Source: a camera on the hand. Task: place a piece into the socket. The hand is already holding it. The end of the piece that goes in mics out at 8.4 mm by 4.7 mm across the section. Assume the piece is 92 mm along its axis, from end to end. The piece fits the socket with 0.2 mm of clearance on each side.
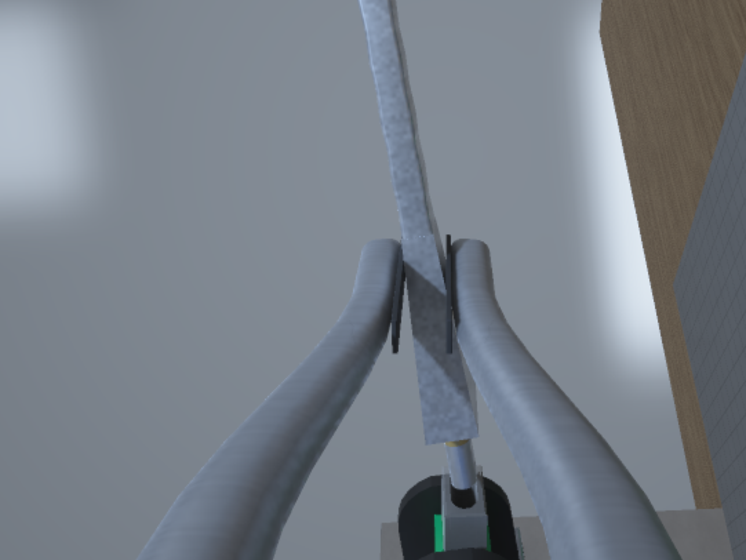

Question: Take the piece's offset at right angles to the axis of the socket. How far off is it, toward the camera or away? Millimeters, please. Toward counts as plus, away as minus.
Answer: +1.3 mm
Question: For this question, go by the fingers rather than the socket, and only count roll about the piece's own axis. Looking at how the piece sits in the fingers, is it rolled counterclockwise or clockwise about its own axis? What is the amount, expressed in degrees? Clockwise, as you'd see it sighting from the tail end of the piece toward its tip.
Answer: Clockwise, 0.8°
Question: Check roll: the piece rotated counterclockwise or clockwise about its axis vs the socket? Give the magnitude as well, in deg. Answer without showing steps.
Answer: Clockwise, 2.1°
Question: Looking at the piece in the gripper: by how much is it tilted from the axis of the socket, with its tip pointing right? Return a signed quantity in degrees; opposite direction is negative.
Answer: +9.9
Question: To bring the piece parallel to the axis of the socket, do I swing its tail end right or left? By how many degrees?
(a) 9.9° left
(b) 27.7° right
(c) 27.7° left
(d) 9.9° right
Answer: d
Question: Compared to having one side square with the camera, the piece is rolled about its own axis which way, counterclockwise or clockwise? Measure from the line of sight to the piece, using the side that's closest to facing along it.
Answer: Clockwise
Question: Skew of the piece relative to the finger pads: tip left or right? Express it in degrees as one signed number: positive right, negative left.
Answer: +9.7
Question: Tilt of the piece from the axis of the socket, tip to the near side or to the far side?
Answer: Near side
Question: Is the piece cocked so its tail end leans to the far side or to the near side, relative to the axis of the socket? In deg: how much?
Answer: Far side, 14.3°
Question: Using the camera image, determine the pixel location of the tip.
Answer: [464, 475]
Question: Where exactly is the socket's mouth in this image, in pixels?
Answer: [463, 488]
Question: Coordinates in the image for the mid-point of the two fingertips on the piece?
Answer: [426, 248]
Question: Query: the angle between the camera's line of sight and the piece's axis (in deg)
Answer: 56.7°
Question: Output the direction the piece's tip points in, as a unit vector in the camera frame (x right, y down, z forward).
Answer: [0.17, 0.97, 0.17]
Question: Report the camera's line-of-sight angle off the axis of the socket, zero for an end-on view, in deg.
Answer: 41.0°
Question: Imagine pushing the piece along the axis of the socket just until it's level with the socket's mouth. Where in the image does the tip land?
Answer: [464, 494]
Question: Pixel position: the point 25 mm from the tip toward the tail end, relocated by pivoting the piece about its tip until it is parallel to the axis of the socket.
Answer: [465, 368]
